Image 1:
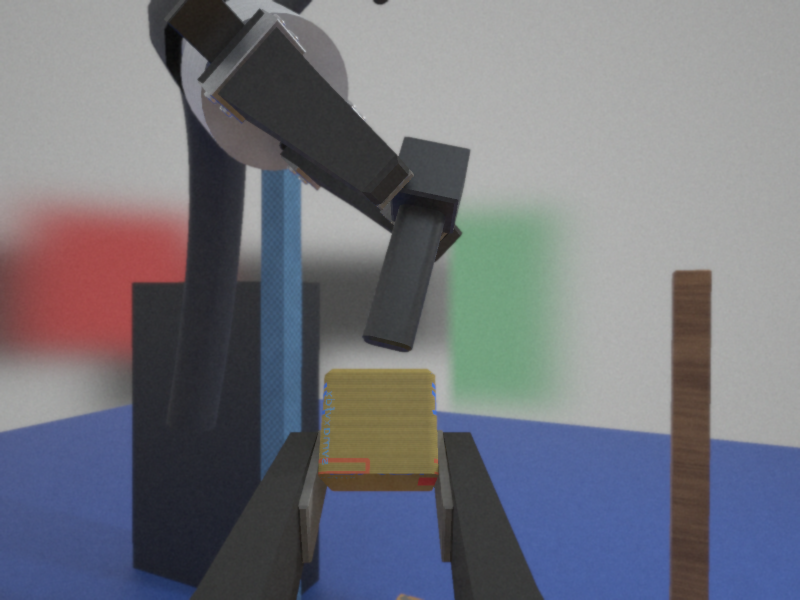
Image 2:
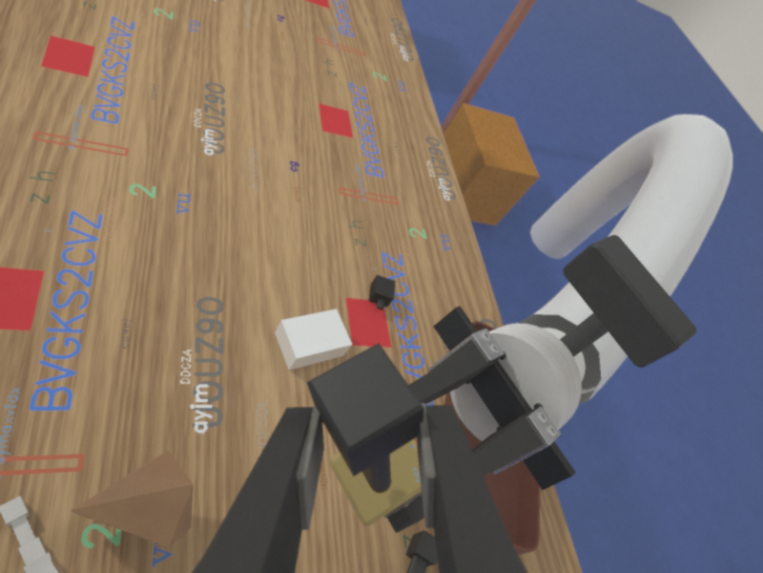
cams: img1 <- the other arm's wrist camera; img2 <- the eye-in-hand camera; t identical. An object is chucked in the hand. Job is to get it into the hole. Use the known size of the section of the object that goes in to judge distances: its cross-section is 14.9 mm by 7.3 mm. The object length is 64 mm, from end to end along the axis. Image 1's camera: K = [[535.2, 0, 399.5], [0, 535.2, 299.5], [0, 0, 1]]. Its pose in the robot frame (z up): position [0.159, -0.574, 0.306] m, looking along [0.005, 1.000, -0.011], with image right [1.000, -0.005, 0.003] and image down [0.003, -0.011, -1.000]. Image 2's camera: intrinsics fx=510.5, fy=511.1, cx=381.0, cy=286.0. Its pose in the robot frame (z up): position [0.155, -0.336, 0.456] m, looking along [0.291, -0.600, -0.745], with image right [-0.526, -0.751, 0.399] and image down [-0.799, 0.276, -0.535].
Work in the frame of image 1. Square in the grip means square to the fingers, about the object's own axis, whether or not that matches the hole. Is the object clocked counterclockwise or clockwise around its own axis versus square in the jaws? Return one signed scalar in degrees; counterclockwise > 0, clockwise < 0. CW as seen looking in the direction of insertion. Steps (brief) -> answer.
Across its leading end, its midline runs from [364, 340] to [408, 351]
Square in the fingers, that would run from [368, 344] to [405, 347]
So it's rolled about 31° counterclockwise
Answer: 31
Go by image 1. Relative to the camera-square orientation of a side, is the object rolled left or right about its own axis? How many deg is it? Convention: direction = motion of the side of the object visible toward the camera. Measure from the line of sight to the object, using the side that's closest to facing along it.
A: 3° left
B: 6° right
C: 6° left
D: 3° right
C
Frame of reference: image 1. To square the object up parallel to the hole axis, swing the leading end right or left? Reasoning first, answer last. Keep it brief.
Leading end at [386, 346]
50 mm back along its center line: [426, 197]
If it were straight, that would be at [388, 203]
The difference has a component of 37.5 px right
At about 3.11 px/mm, that's 37.5 / 3.11 = 12.1 mm
Its tail end leans asin(12.1 / 50) = 14° that way, so its leading end points left
Answer: right
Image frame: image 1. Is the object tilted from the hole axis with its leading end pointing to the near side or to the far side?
far side
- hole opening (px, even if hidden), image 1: [384, 388]
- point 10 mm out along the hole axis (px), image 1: [385, 354]
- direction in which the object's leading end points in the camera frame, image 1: [-0.24, 0.91, -0.34]
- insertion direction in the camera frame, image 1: [0.00, 0.89, -0.45]
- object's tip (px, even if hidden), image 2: [374, 470]
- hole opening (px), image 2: [374, 471]
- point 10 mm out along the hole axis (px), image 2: [374, 471]
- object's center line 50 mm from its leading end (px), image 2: [367, 415]
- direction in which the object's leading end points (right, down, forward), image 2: [0.03, 0.58, 0.81]
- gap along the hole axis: 12.5 mm
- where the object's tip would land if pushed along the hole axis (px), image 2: [374, 471]
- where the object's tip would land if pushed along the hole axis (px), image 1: [385, 388]
